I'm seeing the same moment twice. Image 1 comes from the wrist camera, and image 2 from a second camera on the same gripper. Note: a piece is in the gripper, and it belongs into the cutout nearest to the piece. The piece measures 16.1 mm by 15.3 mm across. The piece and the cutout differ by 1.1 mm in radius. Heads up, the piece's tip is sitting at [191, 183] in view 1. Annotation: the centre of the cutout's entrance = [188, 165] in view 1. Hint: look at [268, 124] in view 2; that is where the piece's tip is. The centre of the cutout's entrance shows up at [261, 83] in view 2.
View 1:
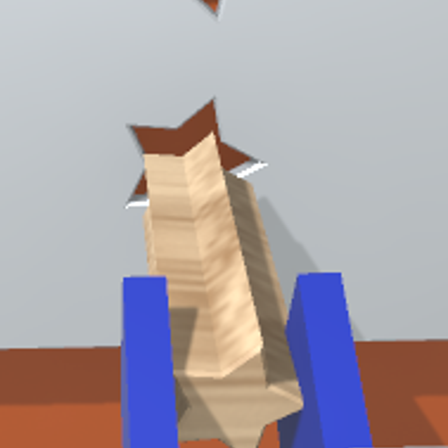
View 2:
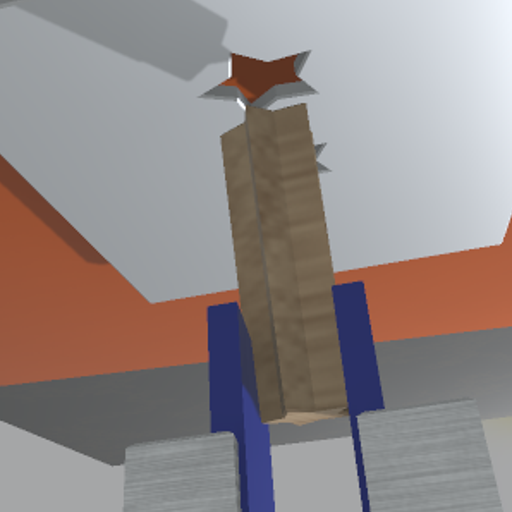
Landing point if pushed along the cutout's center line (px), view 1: [187, 160]
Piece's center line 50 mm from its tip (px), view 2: [309, 415]
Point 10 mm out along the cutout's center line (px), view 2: [269, 136]
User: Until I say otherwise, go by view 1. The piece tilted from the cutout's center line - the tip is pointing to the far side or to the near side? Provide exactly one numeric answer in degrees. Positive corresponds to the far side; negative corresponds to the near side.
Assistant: 0
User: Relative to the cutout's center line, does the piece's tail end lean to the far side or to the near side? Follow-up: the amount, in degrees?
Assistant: 0 degrees
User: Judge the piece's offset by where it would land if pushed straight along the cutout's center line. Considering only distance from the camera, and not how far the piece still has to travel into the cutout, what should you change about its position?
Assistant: Move it farther from the camera
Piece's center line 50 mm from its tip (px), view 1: [232, 407]
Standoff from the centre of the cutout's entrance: 7 mm
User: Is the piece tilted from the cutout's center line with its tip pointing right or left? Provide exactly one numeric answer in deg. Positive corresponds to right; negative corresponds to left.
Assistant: 0
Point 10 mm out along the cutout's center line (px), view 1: [194, 198]
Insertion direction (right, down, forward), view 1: [-0.03, -0.58, 0.82]
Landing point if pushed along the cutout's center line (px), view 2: [263, 86]
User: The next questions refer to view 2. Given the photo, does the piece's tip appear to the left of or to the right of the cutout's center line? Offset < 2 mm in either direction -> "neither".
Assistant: neither
